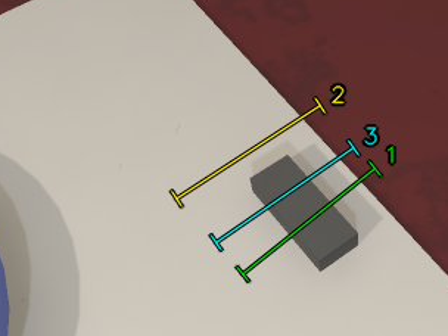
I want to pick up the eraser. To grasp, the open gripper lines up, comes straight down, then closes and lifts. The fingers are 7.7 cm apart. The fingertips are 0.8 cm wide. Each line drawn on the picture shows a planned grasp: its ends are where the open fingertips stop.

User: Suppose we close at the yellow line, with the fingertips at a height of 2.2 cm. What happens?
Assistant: The fingers miss it, and close on air.
